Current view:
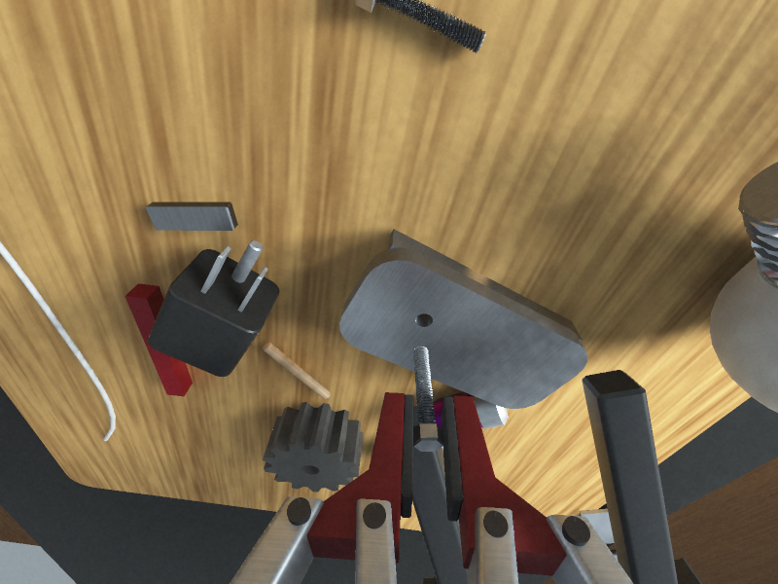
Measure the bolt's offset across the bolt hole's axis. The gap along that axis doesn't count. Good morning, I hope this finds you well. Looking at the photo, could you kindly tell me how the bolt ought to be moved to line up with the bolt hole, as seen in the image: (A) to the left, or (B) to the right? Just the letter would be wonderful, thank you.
B
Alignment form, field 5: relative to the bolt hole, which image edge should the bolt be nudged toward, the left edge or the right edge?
Right edge
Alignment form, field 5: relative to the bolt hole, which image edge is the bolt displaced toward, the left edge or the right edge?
Left edge
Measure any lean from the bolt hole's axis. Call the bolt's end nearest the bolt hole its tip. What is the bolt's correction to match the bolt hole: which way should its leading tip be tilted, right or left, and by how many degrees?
Right, 2.0 degrees
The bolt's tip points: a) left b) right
a
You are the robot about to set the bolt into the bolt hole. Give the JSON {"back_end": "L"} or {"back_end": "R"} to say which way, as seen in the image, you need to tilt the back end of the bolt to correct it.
{"back_end": "L"}
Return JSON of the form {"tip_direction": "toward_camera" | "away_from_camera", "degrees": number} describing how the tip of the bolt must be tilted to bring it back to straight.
{"tip_direction": "away_from_camera", "degrees": 6.2}
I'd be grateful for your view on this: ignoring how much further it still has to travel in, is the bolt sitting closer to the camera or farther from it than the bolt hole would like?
farther
